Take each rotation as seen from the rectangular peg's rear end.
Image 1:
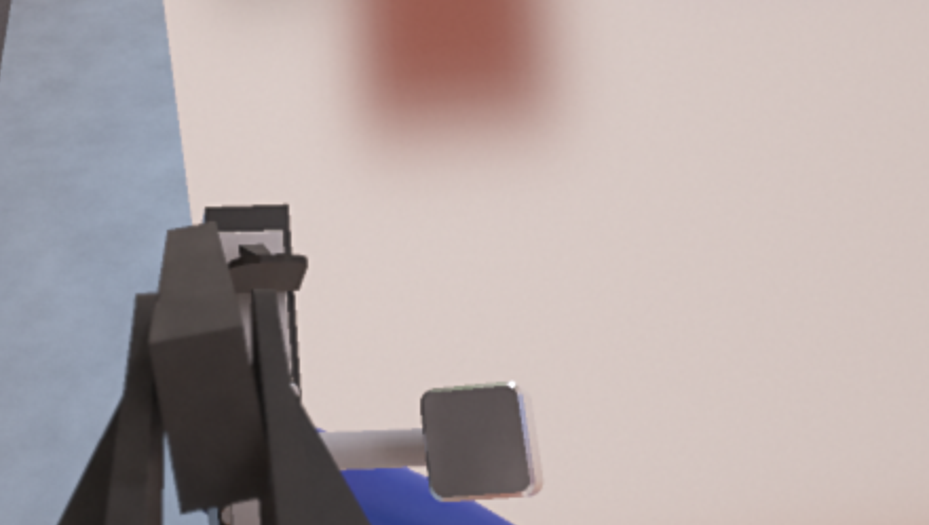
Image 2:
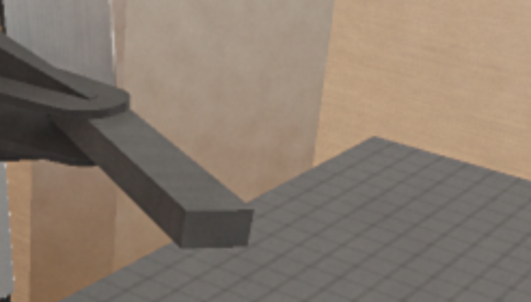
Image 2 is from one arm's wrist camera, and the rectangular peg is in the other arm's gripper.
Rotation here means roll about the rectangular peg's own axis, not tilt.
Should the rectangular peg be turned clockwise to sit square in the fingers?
yes
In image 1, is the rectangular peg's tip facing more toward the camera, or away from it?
away
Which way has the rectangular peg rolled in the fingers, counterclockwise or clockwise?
counterclockwise
